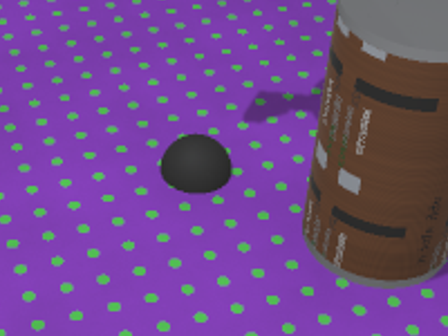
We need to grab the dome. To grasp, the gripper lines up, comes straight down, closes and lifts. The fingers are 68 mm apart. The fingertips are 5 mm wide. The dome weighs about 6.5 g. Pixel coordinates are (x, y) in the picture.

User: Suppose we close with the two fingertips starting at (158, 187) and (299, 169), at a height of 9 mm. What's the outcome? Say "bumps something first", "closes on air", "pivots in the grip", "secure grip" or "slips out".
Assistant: closes on air
